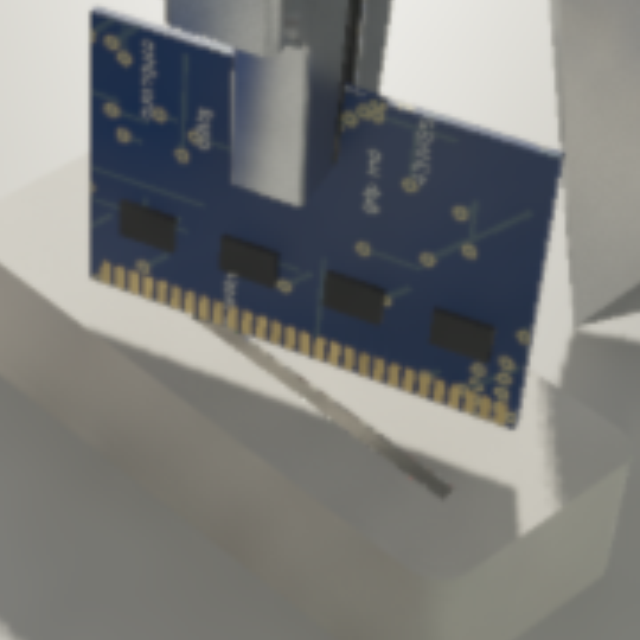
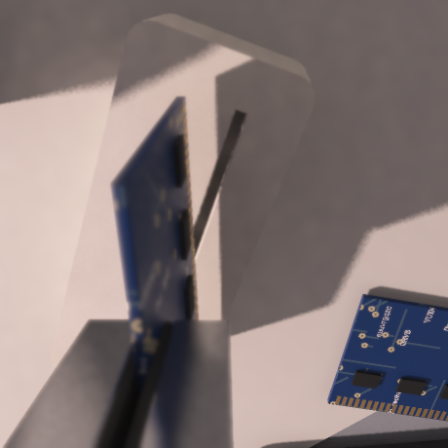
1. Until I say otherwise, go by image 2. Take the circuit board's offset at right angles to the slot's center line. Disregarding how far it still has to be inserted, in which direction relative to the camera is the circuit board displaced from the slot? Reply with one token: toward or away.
toward
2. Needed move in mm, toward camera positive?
-2.0 mm
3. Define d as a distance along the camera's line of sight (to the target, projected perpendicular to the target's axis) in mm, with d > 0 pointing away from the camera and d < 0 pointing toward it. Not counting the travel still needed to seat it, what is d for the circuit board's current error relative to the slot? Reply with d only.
-2.0
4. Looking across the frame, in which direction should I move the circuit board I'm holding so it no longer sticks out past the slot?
To the right.
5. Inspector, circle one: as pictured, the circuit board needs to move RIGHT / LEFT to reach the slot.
Right
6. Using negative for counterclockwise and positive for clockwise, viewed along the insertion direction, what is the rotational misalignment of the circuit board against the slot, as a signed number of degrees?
-20°
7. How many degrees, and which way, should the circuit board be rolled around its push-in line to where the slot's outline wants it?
20° clockwise.
